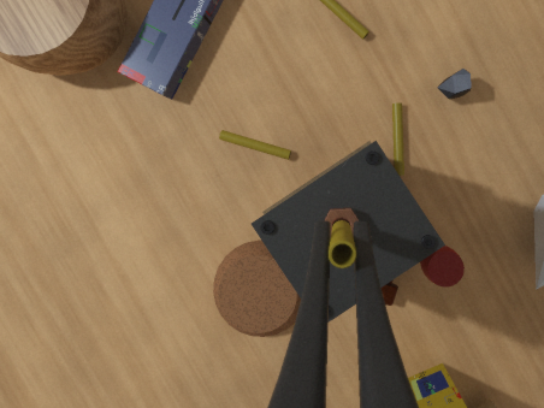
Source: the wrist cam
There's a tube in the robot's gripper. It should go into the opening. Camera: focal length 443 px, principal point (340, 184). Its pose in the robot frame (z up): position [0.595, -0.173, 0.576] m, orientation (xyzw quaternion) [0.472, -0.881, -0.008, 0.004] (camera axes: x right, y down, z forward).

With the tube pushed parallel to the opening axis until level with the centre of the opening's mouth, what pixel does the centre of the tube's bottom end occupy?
(341, 227)
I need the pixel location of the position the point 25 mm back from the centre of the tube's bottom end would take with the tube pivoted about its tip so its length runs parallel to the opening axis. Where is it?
(341, 238)
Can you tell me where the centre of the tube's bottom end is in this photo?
(341, 230)
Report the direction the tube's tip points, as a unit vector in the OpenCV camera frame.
[0.00, -0.02, 1.00]
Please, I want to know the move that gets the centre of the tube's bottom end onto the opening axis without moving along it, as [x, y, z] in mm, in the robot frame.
[0.0, 0.1, 0.0]
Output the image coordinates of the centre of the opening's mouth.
(341, 227)
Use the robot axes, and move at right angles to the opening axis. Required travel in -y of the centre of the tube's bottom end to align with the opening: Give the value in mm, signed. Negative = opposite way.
-0.1
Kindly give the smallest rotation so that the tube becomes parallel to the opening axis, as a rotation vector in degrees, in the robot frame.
[0, 0, 0]
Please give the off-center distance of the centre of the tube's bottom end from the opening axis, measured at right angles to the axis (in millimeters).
0.1
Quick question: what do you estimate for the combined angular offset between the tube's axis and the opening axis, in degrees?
0.0
